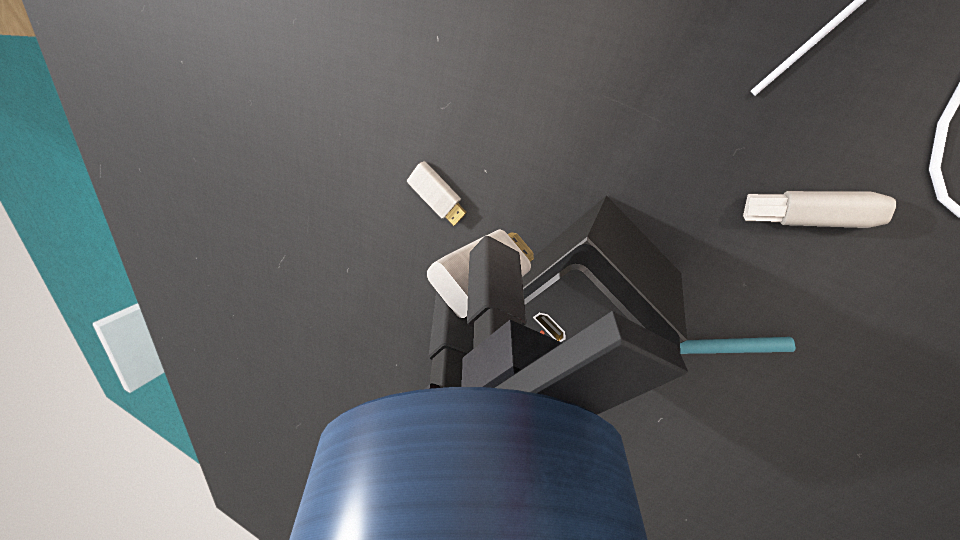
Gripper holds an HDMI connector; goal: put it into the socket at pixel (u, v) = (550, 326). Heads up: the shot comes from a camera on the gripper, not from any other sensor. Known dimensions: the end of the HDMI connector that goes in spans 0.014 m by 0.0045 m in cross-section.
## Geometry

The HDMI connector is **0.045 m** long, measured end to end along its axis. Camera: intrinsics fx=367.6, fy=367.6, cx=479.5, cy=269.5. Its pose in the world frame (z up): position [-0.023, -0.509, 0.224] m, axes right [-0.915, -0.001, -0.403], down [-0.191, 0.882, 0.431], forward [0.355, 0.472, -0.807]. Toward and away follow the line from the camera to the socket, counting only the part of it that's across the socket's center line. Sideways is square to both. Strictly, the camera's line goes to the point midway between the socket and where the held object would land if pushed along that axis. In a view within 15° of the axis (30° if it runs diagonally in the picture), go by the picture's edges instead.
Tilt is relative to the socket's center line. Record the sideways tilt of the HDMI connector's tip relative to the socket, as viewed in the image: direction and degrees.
Right, 12°
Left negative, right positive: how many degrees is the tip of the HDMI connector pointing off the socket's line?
12°
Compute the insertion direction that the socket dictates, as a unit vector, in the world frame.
[0.00, 0.00, -1.00]
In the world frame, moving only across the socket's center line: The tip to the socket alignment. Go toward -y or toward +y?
+y
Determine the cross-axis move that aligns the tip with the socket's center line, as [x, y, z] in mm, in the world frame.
[-14.8, 36.7, 0.0]
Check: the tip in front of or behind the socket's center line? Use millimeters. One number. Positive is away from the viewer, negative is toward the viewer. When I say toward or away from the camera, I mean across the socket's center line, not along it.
-29
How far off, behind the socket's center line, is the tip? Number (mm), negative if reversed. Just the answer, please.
-29
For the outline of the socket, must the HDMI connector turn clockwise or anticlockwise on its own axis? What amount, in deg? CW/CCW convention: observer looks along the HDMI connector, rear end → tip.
Clockwise, 2°
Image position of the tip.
(522, 245)
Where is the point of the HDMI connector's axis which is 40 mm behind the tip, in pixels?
(460, 283)
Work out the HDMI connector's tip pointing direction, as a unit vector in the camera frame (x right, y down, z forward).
[0.58, -0.35, 0.73]
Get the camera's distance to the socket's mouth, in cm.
16.6 cm
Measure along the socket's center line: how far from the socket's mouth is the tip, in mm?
2 mm
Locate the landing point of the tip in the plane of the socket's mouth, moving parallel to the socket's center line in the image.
(523, 244)
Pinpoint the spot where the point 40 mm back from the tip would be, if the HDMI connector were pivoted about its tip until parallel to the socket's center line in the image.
(482, 294)
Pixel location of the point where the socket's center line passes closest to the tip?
(550, 328)
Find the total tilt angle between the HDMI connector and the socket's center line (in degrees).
12°
